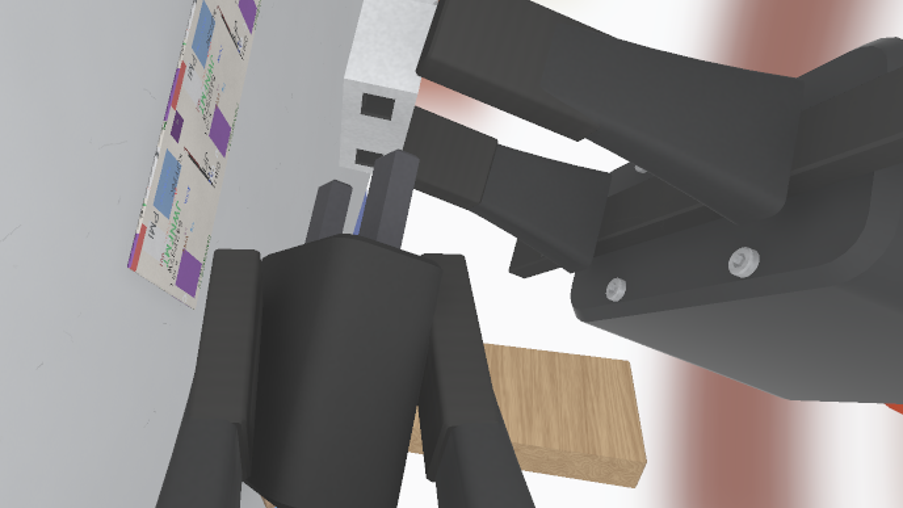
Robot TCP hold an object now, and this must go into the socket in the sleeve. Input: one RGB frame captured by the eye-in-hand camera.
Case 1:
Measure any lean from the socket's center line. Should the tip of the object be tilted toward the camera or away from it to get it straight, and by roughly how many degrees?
Away from the camera, 3°
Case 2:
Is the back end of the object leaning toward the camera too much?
No
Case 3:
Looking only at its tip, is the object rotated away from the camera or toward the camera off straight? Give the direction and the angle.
Toward the camera, 3°
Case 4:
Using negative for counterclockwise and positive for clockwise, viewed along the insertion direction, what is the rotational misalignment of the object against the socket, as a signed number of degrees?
+25°
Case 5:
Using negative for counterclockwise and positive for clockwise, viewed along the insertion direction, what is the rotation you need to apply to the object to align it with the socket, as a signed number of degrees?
-25°
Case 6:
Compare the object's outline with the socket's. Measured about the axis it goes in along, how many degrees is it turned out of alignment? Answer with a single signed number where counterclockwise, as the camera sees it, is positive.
-25 degrees
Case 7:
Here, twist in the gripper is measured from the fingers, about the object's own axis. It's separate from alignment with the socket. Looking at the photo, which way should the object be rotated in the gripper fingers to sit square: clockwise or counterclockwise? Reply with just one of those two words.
counterclockwise
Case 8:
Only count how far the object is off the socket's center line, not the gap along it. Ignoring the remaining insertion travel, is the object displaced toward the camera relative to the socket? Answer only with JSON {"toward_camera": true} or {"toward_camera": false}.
{"toward_camera": true}
